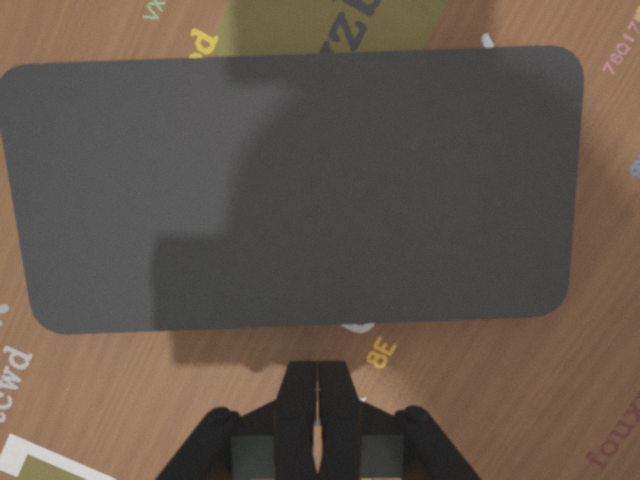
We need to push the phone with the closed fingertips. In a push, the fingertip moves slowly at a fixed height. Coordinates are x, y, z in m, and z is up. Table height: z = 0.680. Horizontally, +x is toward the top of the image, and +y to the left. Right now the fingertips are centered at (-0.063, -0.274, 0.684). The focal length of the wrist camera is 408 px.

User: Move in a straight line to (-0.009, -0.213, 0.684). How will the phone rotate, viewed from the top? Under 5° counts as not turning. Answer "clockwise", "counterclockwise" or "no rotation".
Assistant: clockwise

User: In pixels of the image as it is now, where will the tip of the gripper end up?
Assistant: (86, 190)

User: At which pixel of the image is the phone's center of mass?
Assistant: (296, 197)

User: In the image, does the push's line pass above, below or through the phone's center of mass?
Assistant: Below it
